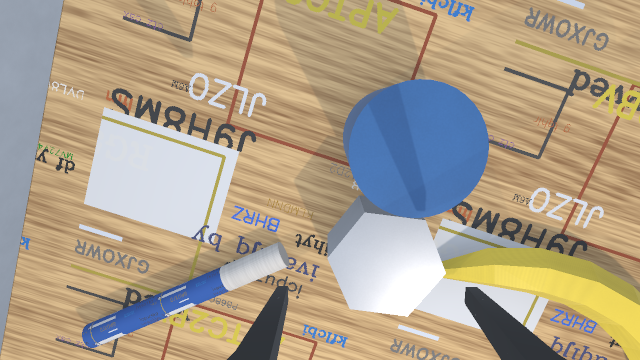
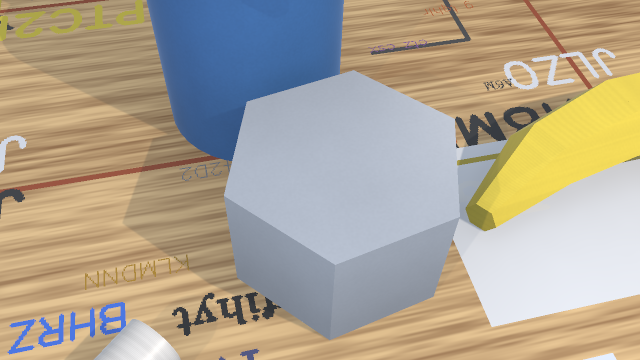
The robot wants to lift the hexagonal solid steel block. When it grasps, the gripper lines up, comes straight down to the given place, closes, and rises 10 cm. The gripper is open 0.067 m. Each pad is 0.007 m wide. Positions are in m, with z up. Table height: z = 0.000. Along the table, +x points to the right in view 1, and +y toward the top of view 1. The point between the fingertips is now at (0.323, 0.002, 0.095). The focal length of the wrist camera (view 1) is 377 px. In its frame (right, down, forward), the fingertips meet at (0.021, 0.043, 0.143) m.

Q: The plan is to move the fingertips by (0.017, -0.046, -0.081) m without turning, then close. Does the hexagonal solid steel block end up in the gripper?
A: No
